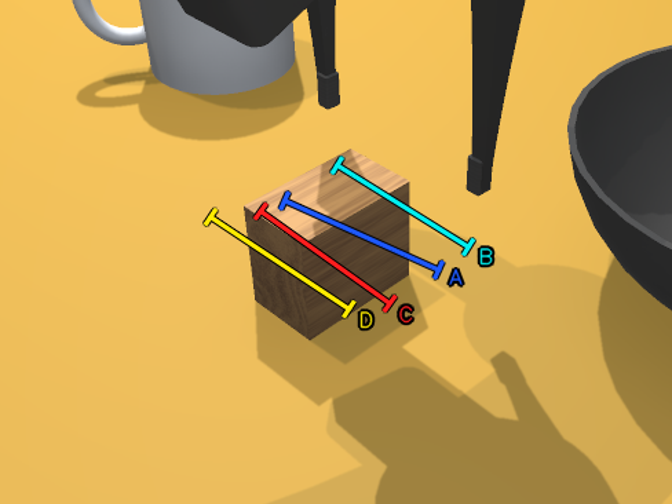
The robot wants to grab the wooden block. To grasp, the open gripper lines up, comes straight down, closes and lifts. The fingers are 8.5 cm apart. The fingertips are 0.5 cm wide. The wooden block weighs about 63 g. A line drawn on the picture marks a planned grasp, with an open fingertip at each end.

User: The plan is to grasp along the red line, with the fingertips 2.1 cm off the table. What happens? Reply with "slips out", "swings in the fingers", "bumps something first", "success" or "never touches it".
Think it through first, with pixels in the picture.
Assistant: Open fingertips: (260, 211) and (389, 303)
Way in: clear.
The fingers overlap it by 2.9 cm from their tips.
Width at the pads: 3.5 cm
Once gripped, the pads press on it head-on.
Weight: about 63 g
Center of mass: (330, 242), 0.5 cm horizontally from the middle of where it's gripped
The pads can hold that.
Answer: success
